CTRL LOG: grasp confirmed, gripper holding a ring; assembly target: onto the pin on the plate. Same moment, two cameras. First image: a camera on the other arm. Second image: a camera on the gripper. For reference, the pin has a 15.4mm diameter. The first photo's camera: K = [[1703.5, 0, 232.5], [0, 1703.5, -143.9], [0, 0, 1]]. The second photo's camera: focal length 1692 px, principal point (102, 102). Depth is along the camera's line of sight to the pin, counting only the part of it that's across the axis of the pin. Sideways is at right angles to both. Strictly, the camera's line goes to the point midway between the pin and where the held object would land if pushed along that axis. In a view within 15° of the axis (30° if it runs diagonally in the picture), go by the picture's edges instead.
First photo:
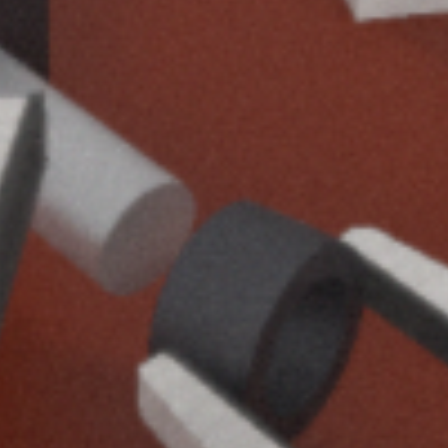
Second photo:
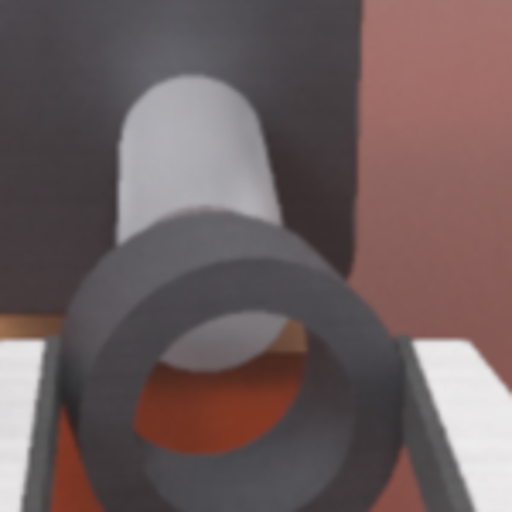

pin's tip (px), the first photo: (147, 239)
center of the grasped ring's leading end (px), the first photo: (211, 299)
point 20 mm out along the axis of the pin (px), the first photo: (264, 331)
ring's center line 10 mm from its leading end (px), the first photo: (282, 333)
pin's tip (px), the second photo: (204, 289)
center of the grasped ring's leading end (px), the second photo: (207, 358)
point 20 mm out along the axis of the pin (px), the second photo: (214, 391)
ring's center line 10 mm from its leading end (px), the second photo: (235, 403)
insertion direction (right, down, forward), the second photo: [0.02, -0.28, 0.96]
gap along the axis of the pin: 11.6 mm
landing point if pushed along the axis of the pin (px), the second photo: (202, 302)
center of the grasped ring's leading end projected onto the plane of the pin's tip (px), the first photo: (146, 247)
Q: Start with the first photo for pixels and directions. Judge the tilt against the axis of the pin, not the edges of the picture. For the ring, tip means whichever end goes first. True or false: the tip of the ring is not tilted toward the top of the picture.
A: True
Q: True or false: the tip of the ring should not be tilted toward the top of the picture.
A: False
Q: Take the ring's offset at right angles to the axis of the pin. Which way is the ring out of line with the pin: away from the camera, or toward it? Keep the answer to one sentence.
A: It is out of line away from the camera.
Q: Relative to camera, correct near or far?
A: Near
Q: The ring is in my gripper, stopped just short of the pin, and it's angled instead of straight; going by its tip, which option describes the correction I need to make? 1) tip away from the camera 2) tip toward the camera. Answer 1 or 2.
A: 1
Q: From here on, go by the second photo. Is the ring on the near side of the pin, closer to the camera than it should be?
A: No
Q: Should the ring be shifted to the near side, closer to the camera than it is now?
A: Yes
